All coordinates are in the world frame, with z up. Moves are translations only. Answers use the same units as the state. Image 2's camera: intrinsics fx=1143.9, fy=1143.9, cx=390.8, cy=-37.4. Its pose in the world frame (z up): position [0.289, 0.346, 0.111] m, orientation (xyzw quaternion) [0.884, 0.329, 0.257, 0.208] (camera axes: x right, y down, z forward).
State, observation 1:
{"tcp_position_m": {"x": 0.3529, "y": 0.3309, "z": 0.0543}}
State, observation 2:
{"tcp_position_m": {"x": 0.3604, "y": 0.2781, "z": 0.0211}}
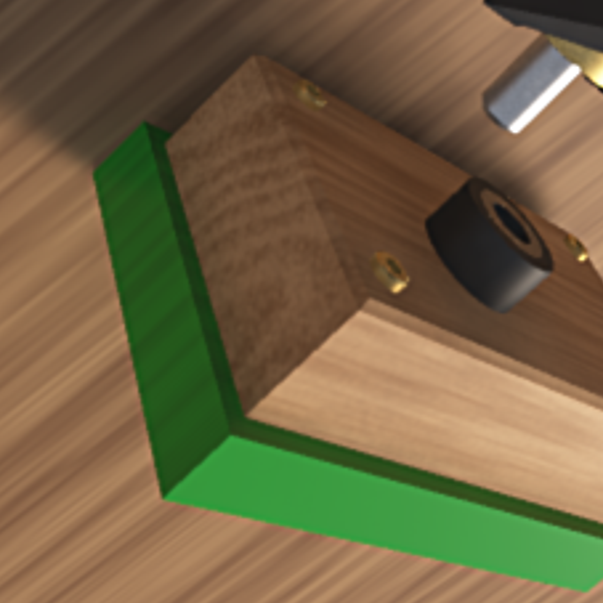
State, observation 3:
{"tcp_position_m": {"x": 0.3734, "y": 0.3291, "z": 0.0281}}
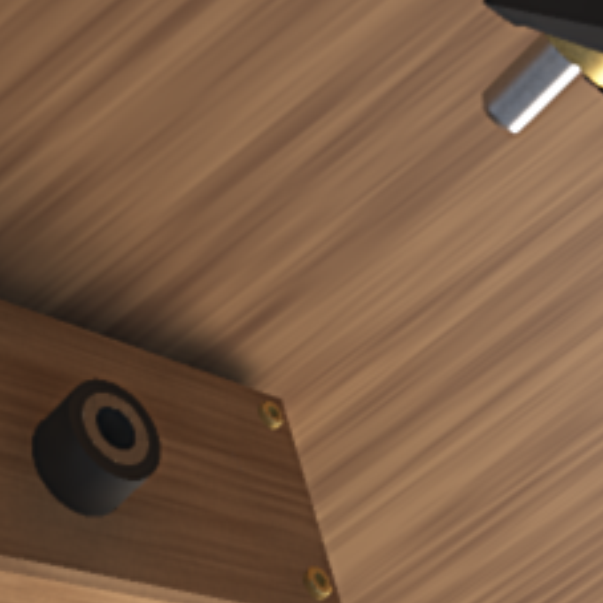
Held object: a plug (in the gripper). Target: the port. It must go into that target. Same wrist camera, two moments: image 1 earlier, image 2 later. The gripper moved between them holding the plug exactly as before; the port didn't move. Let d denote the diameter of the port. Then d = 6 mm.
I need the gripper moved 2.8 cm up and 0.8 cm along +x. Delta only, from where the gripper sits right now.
{"x": 0.0080, "y": 0.0000, "z": 0.0280}

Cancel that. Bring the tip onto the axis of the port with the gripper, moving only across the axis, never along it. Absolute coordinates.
{"x": 0.3730, "y": 0.3291, "z": 0.0229}

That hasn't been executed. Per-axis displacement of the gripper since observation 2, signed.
{"x": 0.0130, "y": 0.0510, "z": 0.0070}
